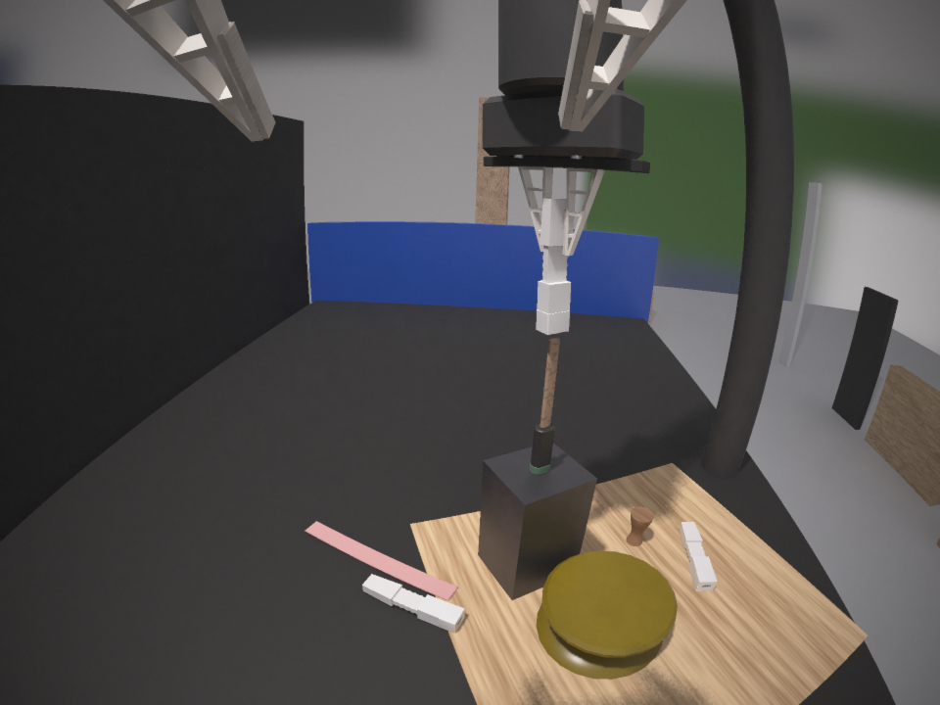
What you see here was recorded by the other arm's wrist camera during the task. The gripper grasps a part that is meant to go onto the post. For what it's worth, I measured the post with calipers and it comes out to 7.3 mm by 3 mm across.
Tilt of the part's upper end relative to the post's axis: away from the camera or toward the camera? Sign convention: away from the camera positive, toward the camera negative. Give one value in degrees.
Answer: 0
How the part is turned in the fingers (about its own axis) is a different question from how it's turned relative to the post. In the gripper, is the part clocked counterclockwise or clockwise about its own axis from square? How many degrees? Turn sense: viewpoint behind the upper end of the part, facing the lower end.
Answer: Clockwise, 20°
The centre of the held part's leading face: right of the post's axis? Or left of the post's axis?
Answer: Left
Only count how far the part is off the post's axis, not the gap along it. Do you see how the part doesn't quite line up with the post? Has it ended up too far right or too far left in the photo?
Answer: It's ended up too far left.
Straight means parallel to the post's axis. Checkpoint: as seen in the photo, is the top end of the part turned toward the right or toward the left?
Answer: left
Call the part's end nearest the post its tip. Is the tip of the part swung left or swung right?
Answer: It's swung right.
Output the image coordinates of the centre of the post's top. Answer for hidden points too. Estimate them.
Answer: [554, 338]
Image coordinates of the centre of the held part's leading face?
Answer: [552, 330]
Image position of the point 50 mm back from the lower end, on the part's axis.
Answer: [555, 242]
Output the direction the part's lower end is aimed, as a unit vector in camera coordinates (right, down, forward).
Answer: [0.01, 0.94, 0.35]
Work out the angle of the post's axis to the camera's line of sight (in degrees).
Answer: 71°
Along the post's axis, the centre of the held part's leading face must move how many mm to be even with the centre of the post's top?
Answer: 5.0 mm
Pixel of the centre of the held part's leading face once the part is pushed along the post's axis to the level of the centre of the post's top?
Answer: [551, 338]
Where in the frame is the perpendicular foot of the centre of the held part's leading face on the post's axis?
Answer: [555, 330]
